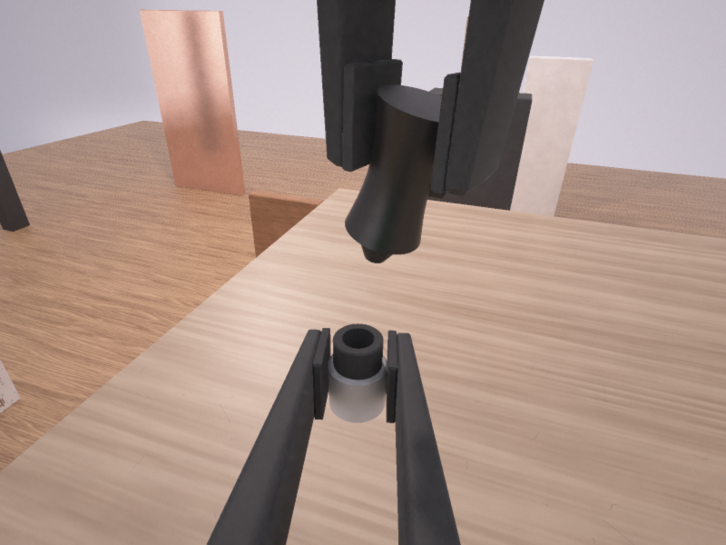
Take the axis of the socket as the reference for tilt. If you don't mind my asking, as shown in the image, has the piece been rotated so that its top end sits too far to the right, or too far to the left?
Its top end sits 12° too far to the right.

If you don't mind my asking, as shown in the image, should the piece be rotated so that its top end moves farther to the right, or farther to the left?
Its top end should move 12° farther to the left.

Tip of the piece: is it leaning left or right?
Left.

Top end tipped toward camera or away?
toward

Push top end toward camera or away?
away

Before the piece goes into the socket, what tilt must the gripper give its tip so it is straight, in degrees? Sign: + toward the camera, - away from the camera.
+9°

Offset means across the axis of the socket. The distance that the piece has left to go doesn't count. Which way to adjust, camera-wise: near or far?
Far.

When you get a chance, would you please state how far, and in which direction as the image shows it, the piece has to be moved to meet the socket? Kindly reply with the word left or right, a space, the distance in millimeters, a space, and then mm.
left 4 mm
